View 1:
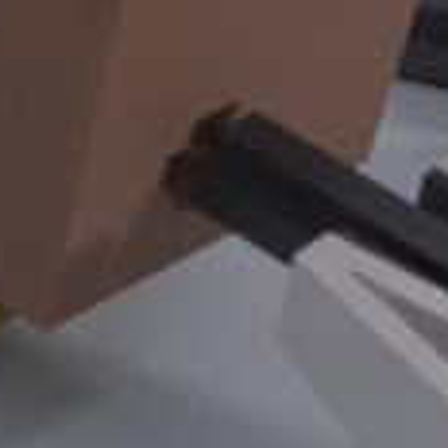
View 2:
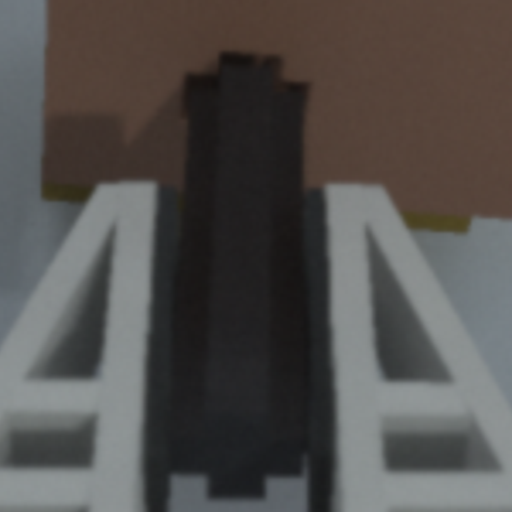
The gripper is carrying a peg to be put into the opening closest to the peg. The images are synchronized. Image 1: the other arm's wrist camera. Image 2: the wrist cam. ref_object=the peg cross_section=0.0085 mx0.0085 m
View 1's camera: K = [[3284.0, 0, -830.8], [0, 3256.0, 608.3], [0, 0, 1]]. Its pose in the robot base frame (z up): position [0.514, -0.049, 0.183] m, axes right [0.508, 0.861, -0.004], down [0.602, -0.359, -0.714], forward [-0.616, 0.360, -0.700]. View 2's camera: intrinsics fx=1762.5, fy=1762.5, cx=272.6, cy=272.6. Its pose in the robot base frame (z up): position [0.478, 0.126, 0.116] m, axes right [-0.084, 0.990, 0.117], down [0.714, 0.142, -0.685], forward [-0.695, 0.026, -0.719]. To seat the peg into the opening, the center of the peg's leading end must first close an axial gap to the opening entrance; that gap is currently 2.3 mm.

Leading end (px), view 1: (230, 163)
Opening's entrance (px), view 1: (204, 162)
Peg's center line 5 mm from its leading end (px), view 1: (280, 193)
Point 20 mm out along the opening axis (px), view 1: (409, 291)
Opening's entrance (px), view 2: (244, 103)
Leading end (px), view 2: (246, 110)
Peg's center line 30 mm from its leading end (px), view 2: (237, 415)
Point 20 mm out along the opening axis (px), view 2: (242, 295)
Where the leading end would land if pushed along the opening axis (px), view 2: (246, 90)
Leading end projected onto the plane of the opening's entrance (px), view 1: (207, 148)
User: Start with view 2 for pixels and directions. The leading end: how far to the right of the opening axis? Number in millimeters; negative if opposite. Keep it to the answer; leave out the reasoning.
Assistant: 0.2
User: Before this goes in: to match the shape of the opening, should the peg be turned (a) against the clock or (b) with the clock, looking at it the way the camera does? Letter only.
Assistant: b
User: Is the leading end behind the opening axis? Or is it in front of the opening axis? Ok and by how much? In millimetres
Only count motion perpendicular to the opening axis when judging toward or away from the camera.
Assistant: In front, 1.3 mm
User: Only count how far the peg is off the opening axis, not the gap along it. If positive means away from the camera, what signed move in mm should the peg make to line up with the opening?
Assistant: +1.3 mm
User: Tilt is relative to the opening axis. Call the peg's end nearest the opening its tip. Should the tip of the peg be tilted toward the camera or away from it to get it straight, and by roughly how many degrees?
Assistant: Toward the camera, 2°
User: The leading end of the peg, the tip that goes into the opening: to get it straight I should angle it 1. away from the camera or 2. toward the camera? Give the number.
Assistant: 2
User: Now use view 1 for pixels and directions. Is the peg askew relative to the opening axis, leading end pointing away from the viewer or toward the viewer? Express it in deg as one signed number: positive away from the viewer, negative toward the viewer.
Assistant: 2
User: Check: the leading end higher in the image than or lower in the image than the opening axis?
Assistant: Higher
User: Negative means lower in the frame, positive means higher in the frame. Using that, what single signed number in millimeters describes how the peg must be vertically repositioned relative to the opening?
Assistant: -1.0 mm
